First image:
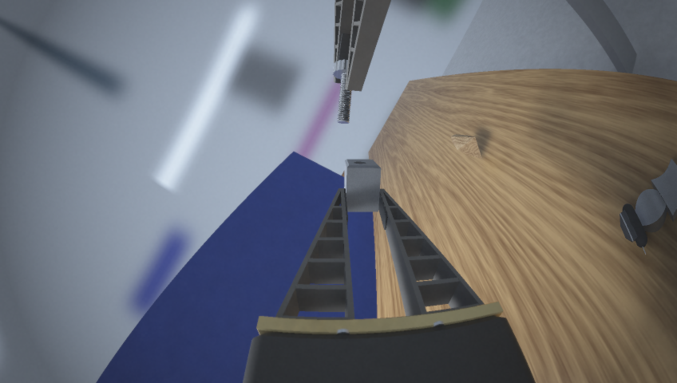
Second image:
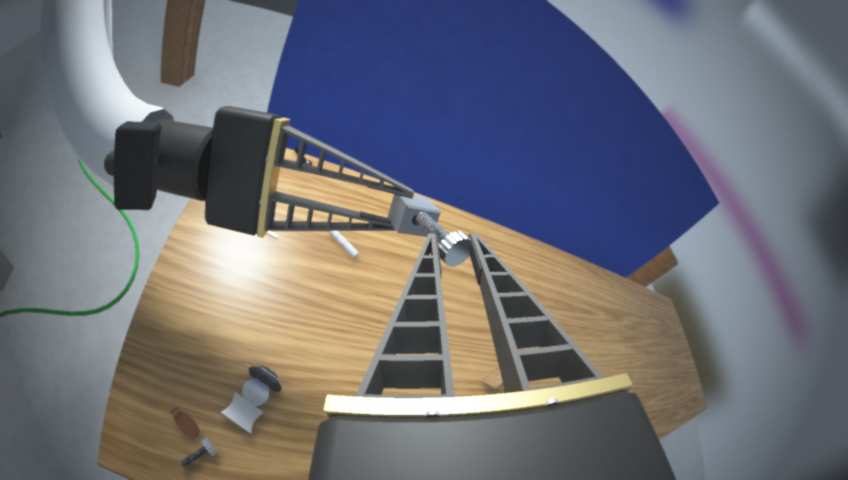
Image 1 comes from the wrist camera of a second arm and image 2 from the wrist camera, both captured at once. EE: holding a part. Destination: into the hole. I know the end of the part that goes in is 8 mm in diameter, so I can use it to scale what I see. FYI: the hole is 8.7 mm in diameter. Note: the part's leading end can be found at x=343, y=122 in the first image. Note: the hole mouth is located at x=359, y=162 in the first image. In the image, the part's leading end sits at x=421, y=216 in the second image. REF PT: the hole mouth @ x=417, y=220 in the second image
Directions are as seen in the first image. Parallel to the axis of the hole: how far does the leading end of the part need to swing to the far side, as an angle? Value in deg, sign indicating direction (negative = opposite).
13

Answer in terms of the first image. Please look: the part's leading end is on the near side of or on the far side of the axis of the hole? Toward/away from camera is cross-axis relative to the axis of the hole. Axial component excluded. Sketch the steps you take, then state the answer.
The first image: leading end at x=343, y=122, hole at x=359, y=162
The second image: leading end at x=421, y=216, hole at x=417, y=220
Let g be the gap along the axis, d the offset away from the first image's camera, and s the offset to the right in the first image
s ≈ -11.6 mm
In the first image it looks 25.3 mm out along the axis: 0.99 g + 0.17 d + 0.01 s = 25.3
In the second image it looks 0.1 mm out along the axis: 0.52 g + 0.73 d + 0.45 s = 0.1
Solving: g = 27.8 mm, d = -12.5 mm
Final answer: Near side
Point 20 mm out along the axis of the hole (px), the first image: x=360, y=134
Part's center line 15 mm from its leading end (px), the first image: x=345, y=100
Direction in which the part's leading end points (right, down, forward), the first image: [-0.08, 0.99, 0.06]
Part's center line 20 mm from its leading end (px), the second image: x=438, y=233
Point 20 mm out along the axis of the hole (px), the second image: x=427, y=231
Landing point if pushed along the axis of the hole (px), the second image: x=407, y=201
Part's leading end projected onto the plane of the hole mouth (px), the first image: x=342, y=165

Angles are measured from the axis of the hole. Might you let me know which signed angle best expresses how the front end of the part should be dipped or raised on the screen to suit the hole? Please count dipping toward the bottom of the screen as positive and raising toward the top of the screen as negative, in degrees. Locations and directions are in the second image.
+8°

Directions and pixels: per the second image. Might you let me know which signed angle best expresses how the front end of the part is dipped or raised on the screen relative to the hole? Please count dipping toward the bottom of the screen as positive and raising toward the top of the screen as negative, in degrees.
-8°
